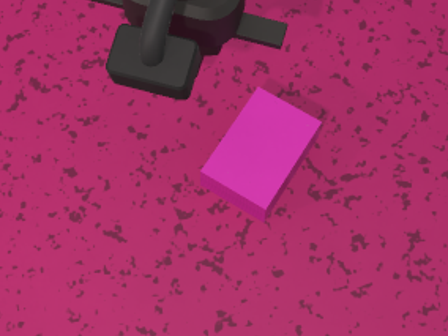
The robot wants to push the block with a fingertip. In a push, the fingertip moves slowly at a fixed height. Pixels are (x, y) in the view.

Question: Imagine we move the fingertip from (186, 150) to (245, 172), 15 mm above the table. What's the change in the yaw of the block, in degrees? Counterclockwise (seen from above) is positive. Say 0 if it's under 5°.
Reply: 34
